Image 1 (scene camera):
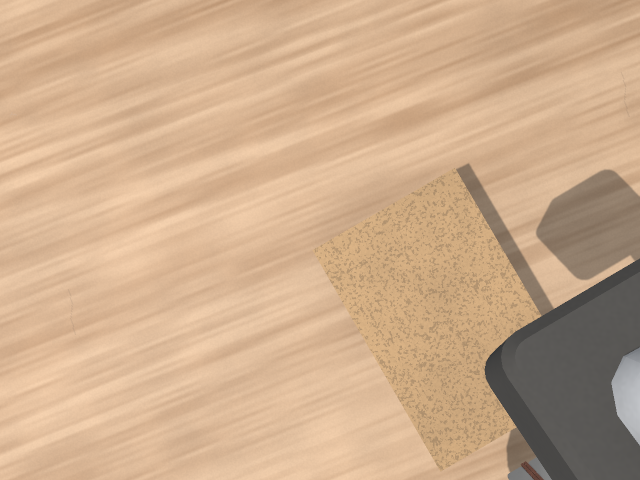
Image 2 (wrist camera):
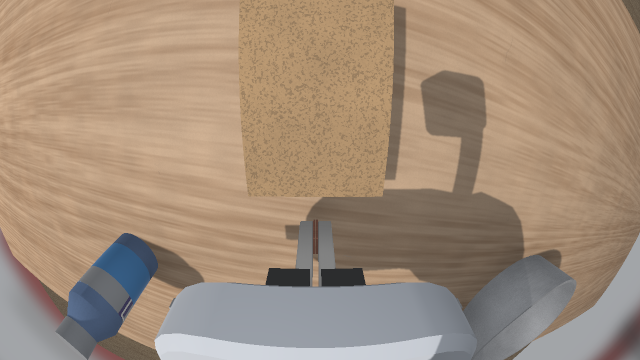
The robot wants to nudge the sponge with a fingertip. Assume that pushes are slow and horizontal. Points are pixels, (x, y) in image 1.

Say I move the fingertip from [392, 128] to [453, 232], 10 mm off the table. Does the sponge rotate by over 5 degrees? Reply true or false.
true
